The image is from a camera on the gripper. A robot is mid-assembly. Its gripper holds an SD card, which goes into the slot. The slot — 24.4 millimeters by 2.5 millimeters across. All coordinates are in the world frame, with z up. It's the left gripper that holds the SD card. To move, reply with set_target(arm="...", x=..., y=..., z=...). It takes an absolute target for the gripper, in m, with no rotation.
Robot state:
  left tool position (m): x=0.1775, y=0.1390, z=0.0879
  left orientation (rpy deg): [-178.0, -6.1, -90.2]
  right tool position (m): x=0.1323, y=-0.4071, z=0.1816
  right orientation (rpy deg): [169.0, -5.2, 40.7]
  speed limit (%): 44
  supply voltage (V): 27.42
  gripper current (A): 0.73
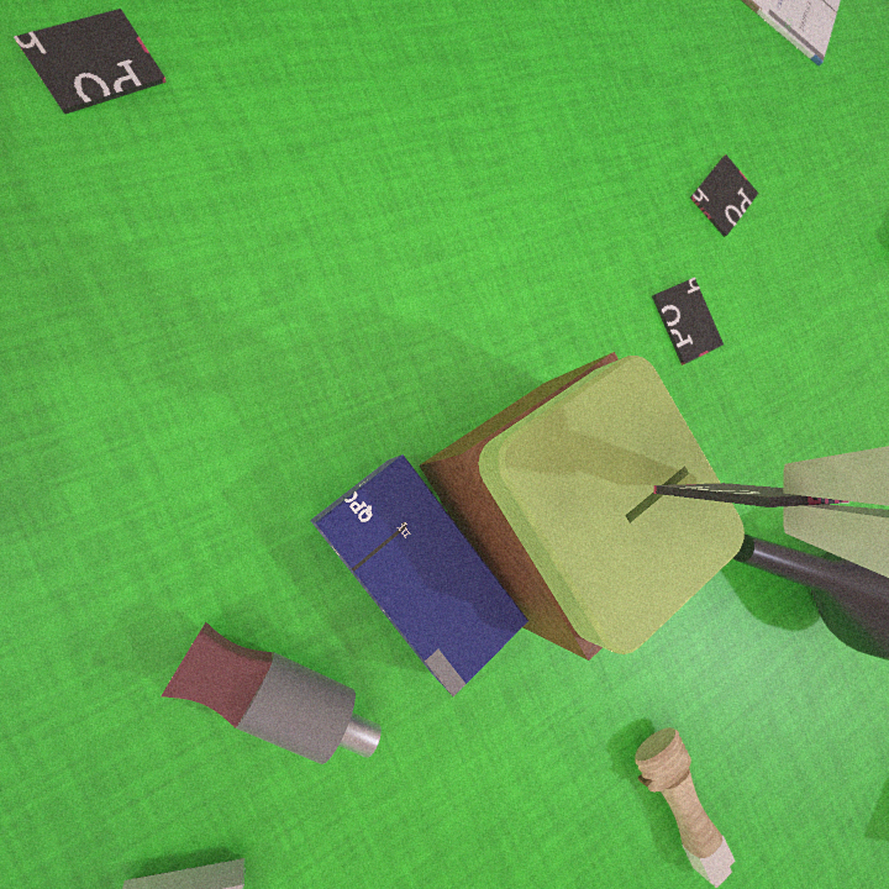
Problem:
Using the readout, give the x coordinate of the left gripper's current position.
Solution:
0.1775 m
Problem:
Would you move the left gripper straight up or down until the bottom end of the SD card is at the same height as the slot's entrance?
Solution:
set_target(arm="left", x=0.1775, y=0.1390, z=0.0833)
